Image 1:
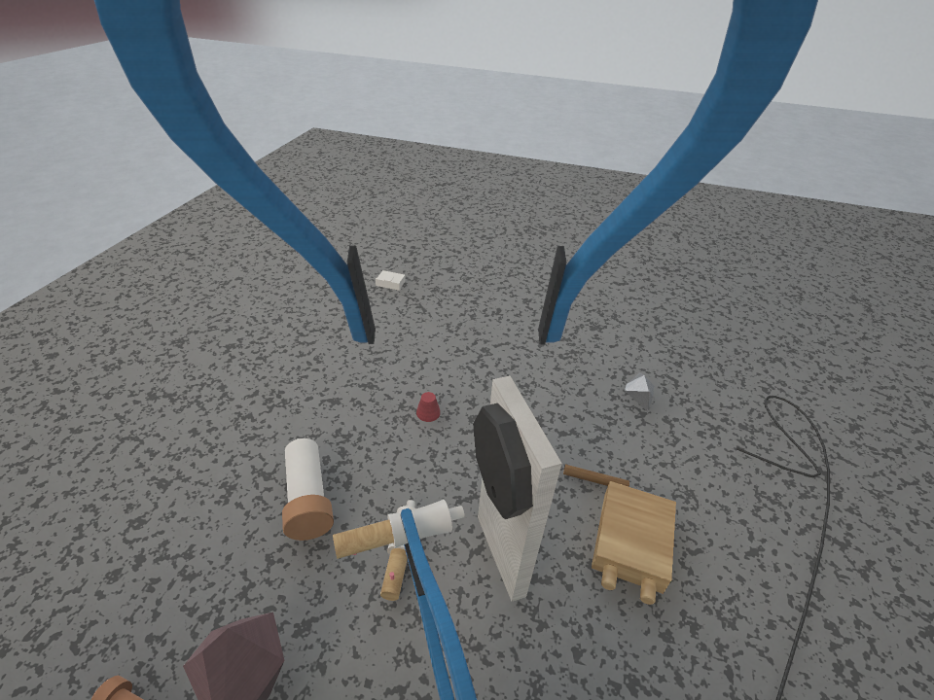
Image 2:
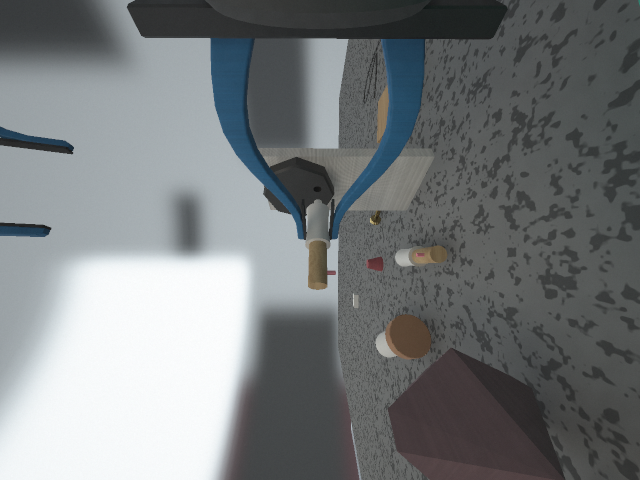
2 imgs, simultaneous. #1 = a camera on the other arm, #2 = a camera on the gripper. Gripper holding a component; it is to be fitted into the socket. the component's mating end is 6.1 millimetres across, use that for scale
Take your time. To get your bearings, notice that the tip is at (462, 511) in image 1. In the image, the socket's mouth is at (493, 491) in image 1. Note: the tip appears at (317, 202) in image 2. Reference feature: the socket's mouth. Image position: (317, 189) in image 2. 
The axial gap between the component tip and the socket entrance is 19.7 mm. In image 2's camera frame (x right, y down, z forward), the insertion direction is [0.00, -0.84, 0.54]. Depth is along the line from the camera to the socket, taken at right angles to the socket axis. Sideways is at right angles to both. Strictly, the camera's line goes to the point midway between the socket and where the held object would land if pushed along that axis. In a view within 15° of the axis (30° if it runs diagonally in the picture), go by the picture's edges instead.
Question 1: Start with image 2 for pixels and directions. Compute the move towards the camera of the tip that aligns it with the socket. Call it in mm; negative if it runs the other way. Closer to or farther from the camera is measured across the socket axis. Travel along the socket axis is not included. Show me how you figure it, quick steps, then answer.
Image 2: tip at (317, 202), socket at (317, 189)
Image 1: tip at (462, 511), socket at (493, 491)
Let g be the gap along the axis, d the offset away from image 2's camera, and s the offset to the right in image 2
s ≈ 0.3 mm
In image 2 it looks 9.2 mm out along the axis: 0.69 g + 0.72 d = 9.2
In image 1 it looks 18.2 mm out along the axis: 0.96 g + 0.14 d + 0.23 s = 18.2
Solving: g = 19.8 mm, d = -6.2 mm
Answer: -6.2
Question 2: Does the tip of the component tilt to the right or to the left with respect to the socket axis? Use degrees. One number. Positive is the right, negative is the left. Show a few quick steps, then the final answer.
Tip at (317, 202)
50 mm back along its center line: (317, 262)
If it were straight, that would be at (317, 262)
The difference has a component of 0.0 px to the right
At about 1.63 px/mm, that's 0.0 / 1.63 = 0.0 mm
Its tail end leans asin(0.0 / 50) = 0° that way
Answer: 0
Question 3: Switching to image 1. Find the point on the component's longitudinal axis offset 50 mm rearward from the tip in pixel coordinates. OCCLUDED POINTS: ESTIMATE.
(366, 537)
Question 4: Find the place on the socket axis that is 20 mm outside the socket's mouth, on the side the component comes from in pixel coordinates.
(458, 501)
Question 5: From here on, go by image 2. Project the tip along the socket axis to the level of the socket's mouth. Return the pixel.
(317, 183)
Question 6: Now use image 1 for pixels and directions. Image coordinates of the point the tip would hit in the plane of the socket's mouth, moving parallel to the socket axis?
(497, 501)
